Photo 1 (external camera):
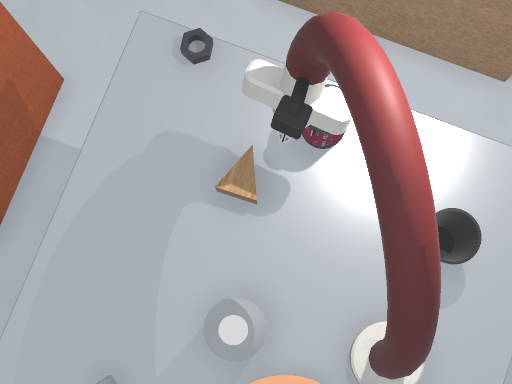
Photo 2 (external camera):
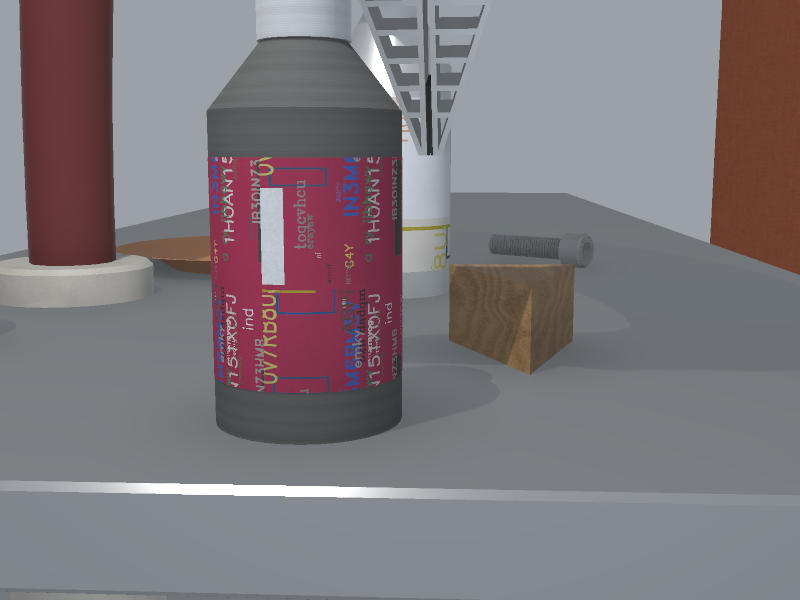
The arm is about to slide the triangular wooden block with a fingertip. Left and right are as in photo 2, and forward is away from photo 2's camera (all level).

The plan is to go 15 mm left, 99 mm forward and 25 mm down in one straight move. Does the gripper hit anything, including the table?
No.
